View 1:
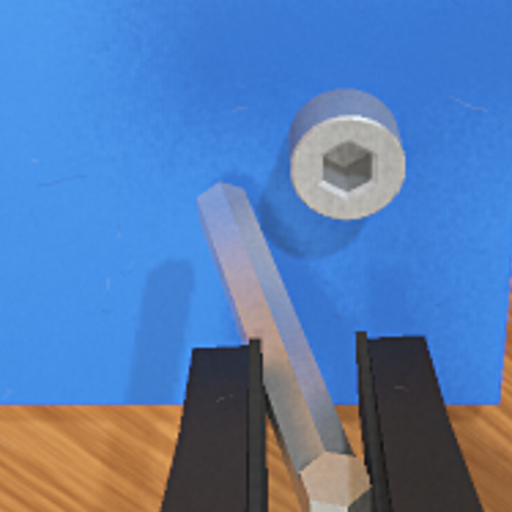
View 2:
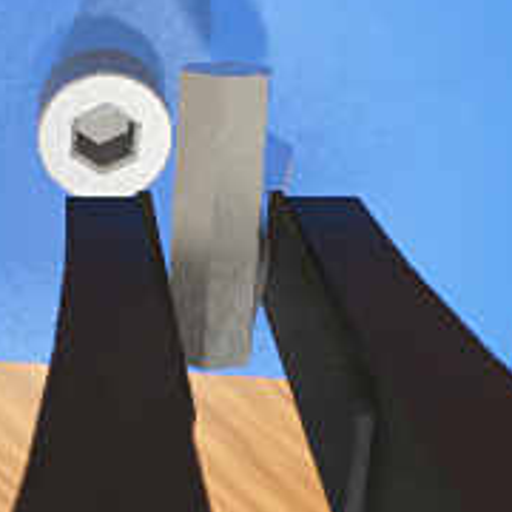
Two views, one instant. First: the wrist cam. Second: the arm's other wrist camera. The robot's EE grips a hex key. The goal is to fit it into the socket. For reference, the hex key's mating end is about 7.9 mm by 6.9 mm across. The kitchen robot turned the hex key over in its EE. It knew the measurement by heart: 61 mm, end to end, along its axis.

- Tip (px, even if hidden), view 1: (220, 202)
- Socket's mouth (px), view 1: (348, 170)
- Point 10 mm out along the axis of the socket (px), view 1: (352, 201)
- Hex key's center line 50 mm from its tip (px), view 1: (317, 456)
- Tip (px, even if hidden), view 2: (263, 160)
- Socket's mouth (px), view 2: (105, 139)
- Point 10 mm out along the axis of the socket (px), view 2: (109, 168)
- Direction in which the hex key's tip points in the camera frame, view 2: [0.23, -0.30, 0.93]
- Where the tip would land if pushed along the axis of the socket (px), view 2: (254, 138)
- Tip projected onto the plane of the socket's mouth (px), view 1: (221, 178)
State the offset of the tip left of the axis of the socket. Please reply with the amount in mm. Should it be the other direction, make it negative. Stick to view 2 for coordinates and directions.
-18.0
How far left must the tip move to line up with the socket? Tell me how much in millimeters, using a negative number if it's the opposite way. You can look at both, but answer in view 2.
18.0
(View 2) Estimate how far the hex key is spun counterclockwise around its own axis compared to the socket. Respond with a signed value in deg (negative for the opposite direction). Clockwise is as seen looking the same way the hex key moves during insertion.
4
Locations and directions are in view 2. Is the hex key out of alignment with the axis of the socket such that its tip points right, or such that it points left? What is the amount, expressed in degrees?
Right, 10°
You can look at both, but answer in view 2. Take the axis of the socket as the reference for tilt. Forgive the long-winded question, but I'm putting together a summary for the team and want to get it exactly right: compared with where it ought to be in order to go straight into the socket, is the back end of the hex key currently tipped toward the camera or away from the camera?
Toward
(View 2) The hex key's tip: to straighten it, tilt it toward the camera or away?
Toward, by 12°.
